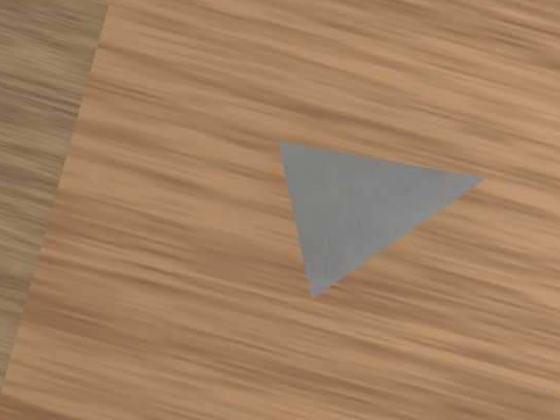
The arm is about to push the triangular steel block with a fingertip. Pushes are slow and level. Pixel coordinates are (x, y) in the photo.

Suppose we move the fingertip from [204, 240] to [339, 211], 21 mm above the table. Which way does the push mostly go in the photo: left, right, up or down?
right

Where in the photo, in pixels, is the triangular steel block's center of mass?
[360, 206]

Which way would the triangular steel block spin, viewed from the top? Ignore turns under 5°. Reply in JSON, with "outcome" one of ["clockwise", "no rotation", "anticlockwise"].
{"outcome": "no rotation"}
